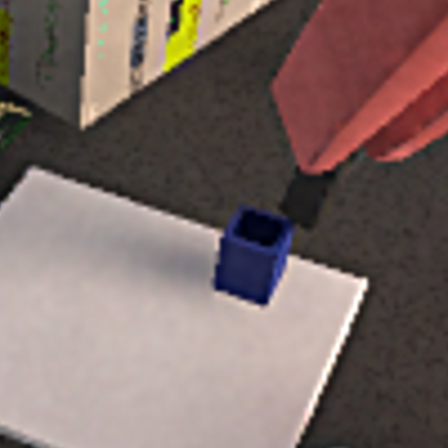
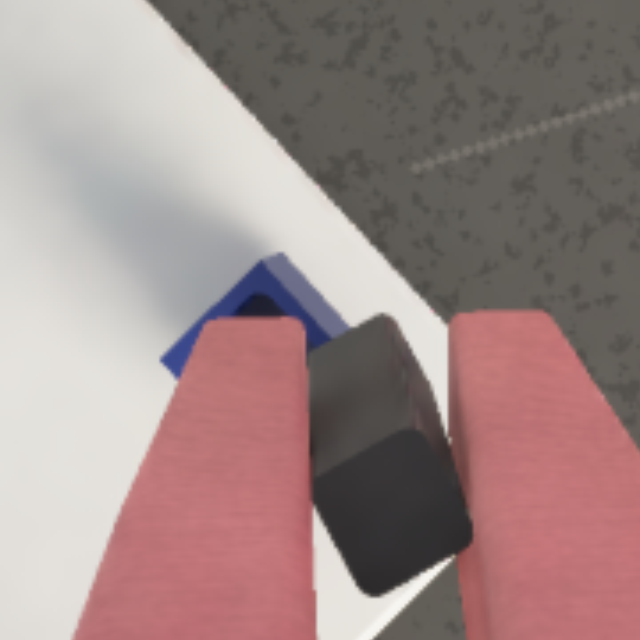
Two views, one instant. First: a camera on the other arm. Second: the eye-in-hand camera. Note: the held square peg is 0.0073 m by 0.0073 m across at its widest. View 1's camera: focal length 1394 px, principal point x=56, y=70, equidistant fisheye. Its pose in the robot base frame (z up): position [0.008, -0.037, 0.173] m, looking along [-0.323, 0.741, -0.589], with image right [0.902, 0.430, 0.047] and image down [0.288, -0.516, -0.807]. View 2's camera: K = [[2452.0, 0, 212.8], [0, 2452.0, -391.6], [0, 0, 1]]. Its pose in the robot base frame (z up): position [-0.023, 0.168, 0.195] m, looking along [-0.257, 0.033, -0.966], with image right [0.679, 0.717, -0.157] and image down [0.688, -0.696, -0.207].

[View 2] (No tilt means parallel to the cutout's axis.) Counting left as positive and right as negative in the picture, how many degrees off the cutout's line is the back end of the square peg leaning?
-7°
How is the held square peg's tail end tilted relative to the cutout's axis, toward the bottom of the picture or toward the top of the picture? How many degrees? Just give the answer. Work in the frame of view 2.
5° down
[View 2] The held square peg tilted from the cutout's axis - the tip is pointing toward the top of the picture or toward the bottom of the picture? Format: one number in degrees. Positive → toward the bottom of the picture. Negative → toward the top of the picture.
-5
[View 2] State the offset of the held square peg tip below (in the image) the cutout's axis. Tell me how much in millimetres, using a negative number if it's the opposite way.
0.7
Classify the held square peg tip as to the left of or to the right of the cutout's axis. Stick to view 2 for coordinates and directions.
Right
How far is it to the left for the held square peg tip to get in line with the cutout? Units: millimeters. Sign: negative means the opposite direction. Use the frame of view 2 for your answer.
8.2
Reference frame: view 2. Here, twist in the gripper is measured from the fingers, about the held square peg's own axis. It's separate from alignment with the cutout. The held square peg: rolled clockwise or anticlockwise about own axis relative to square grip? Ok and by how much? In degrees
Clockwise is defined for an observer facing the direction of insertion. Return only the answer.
27° anticlockwise
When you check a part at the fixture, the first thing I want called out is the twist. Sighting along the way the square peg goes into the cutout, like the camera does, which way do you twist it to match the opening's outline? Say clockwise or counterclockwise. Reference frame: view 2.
counterclockwise
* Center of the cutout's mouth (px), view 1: x=258, y=228
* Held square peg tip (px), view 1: x=303, y=212
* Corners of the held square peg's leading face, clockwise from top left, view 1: x=276, y=209, x=297, y=191, x=331, y=214, x=309, y=233
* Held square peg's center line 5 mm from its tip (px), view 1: x=312, y=191
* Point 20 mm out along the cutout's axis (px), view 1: x=275, y=137
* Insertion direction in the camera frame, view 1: [-0.05, 0.81, 0.59]
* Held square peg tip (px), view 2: x=369, y=379
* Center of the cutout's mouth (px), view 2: x=257, y=363
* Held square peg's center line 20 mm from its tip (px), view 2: x=379, y=442
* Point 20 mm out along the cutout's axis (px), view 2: x=214, y=392
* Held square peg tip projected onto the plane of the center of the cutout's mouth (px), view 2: x=372, y=376
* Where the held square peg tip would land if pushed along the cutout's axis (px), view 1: x=301, y=221
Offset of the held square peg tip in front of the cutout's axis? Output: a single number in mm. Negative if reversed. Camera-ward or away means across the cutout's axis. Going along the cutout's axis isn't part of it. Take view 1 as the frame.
-4.2
